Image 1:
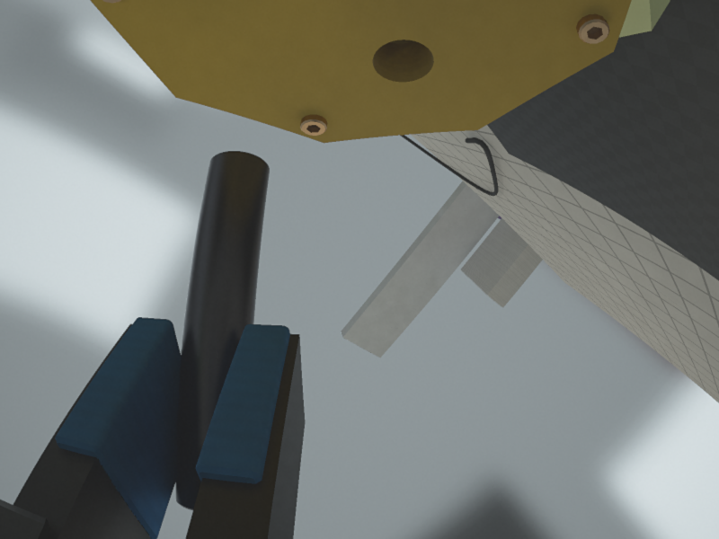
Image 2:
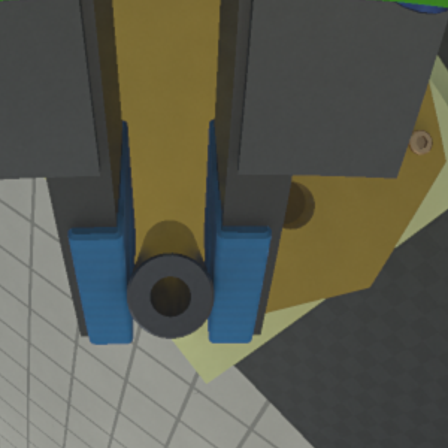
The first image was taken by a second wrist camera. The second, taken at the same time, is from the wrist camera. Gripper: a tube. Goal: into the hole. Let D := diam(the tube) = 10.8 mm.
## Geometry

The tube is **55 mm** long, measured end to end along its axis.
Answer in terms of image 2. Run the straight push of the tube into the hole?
No. Move the tube 2.83 cm right and 0.73 cm toward the top of the picture. Then push it straight in.
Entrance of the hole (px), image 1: [403, 61]
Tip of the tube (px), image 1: [239, 168]
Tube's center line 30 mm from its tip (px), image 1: [217, 341]
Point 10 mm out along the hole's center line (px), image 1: [405, 101]
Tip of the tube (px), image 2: [169, 246]
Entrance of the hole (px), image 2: [291, 205]
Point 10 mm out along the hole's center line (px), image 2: [299, 209]
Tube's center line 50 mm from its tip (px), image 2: [170, 289]
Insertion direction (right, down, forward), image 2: [0.03, -0.28, 0.96]
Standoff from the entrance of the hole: 1.99 cm
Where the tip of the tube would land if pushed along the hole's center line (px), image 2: [169, 234]
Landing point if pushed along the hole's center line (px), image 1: [255, 84]
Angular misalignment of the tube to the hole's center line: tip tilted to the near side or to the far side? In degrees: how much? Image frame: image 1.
Far side, 1°
